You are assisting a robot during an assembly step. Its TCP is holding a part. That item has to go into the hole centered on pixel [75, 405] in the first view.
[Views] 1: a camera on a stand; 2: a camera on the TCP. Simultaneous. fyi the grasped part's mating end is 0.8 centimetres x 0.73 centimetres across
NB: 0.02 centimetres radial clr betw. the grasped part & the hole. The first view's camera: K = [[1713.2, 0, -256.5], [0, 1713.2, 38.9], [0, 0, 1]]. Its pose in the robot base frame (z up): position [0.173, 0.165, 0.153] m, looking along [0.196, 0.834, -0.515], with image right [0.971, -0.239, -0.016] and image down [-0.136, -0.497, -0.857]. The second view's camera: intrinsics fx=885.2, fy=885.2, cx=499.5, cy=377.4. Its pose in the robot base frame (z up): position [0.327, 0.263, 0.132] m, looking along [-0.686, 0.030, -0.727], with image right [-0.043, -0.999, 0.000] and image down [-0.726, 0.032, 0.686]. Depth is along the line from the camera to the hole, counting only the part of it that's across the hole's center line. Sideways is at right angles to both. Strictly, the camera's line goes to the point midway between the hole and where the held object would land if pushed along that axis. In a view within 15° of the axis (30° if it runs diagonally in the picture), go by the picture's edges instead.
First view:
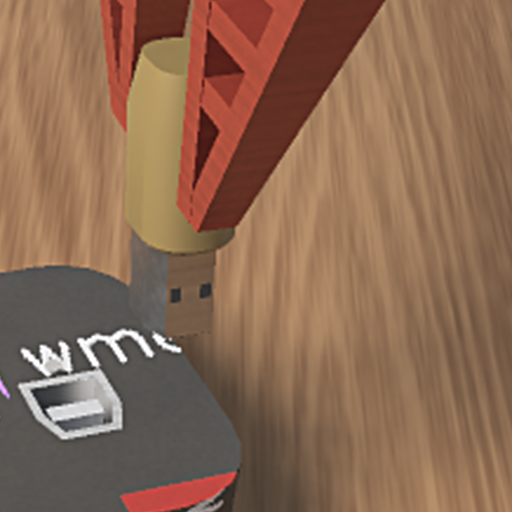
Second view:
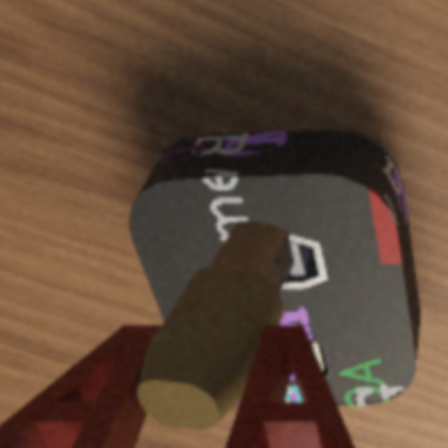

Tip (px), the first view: (174, 319)
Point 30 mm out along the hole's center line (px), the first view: (99, 195)
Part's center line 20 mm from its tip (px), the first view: (181, 163)
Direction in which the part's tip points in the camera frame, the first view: [0.07, 0.92, 0.39]
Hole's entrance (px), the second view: (293, 262)
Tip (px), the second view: (268, 244)
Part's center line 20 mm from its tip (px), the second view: (217, 334)
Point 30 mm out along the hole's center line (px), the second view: (256, 390)
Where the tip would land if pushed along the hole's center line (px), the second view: (281, 204)
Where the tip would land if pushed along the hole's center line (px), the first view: (164, 390)
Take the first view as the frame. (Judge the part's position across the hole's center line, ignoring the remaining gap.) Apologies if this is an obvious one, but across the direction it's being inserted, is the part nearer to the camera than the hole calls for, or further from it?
further
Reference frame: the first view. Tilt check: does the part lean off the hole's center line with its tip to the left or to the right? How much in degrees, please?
5° right
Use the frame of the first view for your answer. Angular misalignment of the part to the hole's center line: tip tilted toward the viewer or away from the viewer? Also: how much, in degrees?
7° toward
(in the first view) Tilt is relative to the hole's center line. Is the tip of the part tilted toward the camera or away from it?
toward
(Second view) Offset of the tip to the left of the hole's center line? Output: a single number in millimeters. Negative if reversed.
4
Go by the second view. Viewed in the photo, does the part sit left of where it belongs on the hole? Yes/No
Yes
